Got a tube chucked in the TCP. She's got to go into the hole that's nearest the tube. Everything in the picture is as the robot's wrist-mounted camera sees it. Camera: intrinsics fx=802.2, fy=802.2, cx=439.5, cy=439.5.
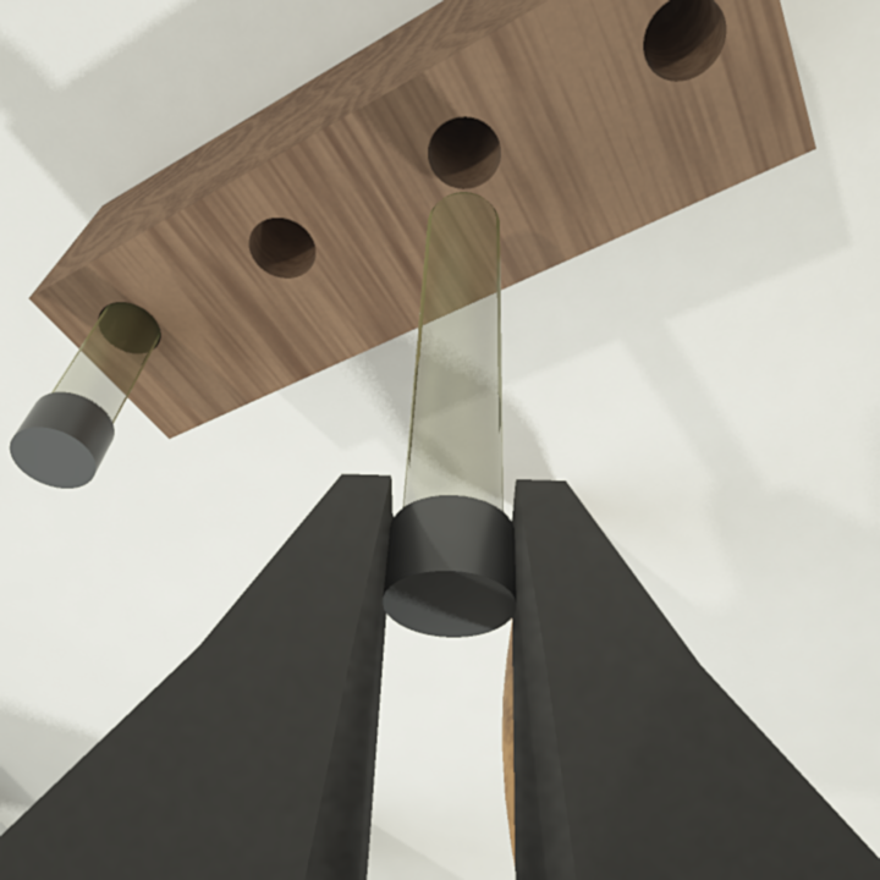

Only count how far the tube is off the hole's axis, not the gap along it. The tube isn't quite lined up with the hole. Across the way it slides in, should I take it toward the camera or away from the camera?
toward

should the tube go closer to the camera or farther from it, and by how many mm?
closer to the camera, 4 mm

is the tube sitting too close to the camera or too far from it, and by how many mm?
too far from the camera, 4 mm

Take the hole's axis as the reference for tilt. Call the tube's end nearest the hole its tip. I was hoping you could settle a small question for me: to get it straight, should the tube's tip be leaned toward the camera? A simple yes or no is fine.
No

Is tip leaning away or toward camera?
toward

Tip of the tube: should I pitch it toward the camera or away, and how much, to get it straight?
Away, 7.7°
